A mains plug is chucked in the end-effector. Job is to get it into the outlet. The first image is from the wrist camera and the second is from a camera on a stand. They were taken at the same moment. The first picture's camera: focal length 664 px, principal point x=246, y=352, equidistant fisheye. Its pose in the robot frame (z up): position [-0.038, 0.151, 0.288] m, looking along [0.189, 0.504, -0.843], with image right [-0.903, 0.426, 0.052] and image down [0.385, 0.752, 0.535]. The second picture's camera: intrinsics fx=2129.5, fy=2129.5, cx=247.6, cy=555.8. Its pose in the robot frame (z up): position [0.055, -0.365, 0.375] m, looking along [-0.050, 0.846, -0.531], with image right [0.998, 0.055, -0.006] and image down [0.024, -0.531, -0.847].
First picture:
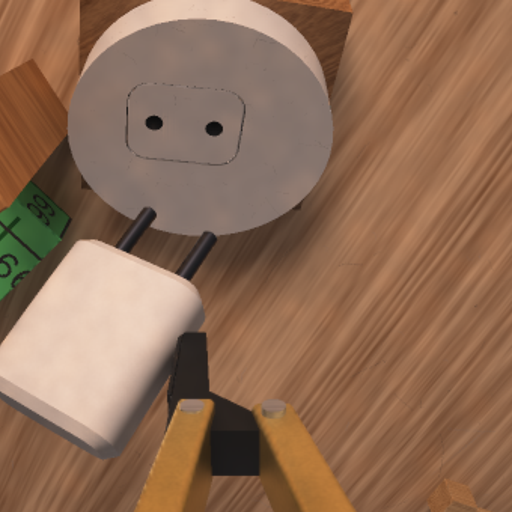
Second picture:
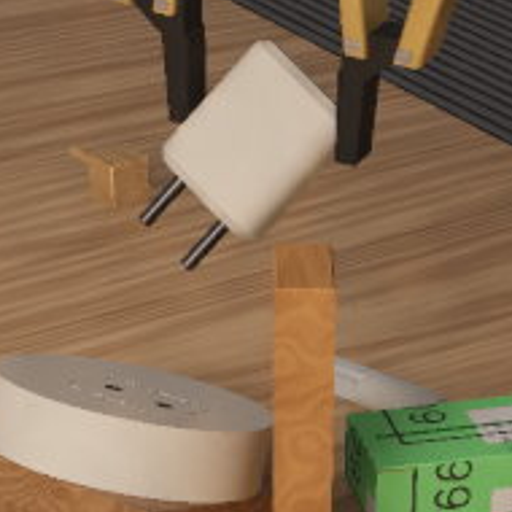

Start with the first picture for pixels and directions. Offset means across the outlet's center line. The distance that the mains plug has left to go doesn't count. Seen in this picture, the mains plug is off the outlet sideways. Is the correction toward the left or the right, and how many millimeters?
Toward the left, 2 mm

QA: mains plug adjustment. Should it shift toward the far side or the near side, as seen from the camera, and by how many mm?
Near side, 1 mm

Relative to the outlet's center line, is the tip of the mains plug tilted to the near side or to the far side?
near side

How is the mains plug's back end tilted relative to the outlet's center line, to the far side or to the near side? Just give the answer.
far side

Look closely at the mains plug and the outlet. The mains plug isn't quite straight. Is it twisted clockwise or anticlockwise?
anticlockwise

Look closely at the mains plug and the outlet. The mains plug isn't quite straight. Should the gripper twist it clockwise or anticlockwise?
clockwise

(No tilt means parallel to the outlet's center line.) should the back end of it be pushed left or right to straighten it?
right

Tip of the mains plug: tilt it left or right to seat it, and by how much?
Left by 26°
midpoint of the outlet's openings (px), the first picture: x=184, y=125
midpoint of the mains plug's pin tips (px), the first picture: x=180, y=222
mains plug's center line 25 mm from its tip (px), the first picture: x=129, y=295
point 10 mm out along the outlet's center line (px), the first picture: x=181, y=143
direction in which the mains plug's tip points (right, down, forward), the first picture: [0.48, -0.80, 0.36]
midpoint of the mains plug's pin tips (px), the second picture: x=164, y=244
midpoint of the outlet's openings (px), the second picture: x=138, y=396
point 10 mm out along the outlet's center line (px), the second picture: x=145, y=363
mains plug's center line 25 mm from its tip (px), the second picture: x=222, y=181
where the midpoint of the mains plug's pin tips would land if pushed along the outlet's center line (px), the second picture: x=134, y=394
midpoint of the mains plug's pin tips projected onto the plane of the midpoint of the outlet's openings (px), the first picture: x=190, y=128

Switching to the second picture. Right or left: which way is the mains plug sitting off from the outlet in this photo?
left

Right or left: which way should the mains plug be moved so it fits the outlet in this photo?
right
